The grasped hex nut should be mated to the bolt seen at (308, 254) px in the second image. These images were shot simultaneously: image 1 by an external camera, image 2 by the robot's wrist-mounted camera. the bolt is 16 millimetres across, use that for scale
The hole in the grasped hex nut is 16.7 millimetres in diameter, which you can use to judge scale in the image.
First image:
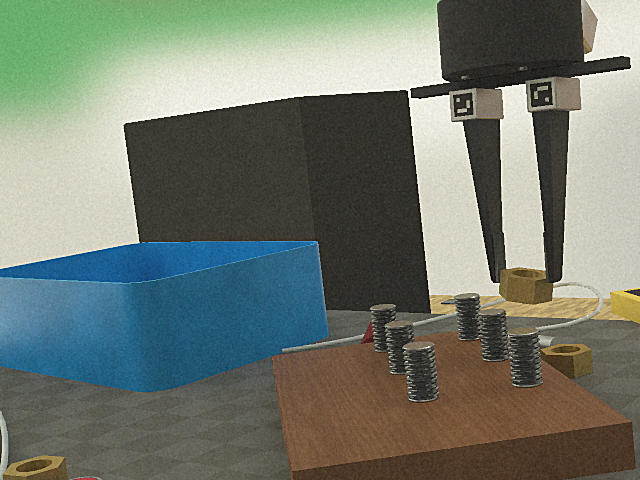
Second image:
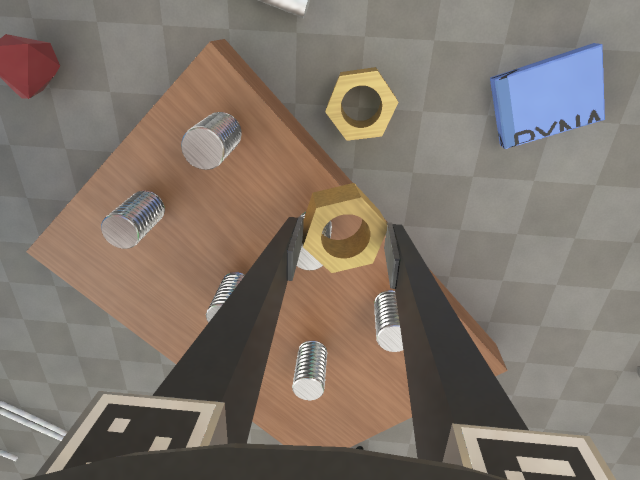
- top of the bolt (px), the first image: (491, 311)
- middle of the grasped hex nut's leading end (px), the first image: (525, 297)
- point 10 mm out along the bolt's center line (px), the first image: (489, 293)
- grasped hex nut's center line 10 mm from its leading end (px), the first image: (526, 280)
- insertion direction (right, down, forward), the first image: [0.11, 0.99, 0.11]
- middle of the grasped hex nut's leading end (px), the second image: (339, 219)
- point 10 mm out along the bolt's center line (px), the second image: (306, 268)
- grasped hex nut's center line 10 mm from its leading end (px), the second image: (344, 232)
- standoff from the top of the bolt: 4.0 mm
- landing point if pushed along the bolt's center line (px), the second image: (340, 214)
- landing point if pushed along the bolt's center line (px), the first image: (525, 304)
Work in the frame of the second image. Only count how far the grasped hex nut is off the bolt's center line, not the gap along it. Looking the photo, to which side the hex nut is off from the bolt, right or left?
Right
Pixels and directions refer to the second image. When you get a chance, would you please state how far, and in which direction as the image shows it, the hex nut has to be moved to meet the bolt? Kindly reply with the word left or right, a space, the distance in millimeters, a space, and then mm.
left 9.8 mm
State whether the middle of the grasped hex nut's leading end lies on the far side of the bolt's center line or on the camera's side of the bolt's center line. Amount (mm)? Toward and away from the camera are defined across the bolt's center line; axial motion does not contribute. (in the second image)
camera's side, 19.0 mm
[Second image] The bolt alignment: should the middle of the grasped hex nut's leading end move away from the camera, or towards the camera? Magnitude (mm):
away, 19.0 mm
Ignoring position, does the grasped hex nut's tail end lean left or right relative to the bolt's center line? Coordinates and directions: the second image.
right
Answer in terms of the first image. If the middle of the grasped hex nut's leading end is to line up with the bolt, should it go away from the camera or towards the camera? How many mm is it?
towards, 10.6 mm
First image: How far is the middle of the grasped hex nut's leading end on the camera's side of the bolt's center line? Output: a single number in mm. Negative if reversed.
-10.6
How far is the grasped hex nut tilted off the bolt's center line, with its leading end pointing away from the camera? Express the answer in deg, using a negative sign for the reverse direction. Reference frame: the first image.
+4
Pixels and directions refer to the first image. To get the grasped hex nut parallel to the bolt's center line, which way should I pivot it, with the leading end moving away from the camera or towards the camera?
towards
